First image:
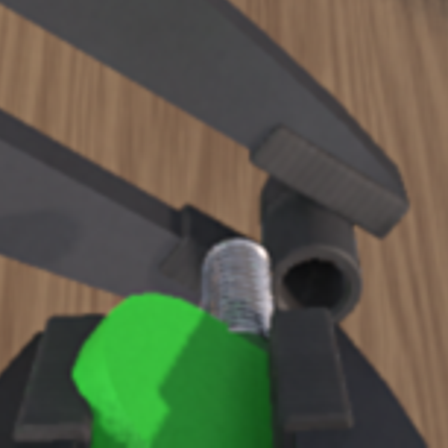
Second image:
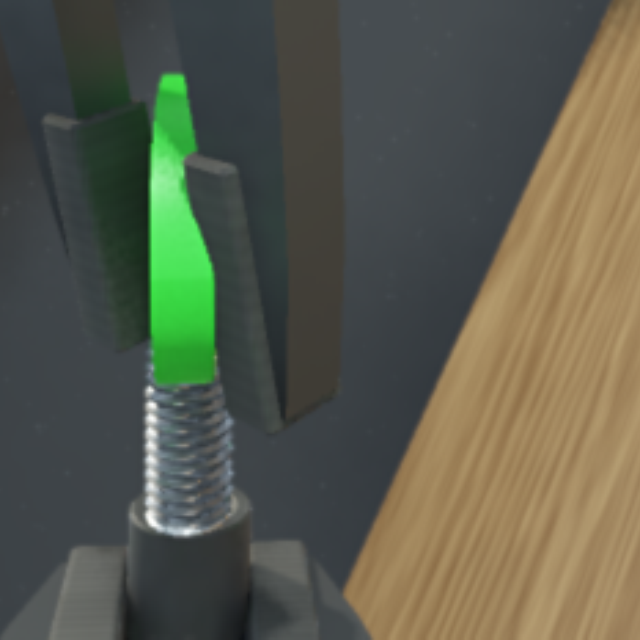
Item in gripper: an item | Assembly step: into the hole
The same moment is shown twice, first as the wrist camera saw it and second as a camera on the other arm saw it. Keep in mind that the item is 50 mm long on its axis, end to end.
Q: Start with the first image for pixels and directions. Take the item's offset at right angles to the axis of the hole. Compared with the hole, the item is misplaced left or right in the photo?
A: Left
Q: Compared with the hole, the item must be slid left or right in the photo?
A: Right
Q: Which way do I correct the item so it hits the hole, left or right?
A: right
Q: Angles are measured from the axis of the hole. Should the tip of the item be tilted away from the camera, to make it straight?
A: No
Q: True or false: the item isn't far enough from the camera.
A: True
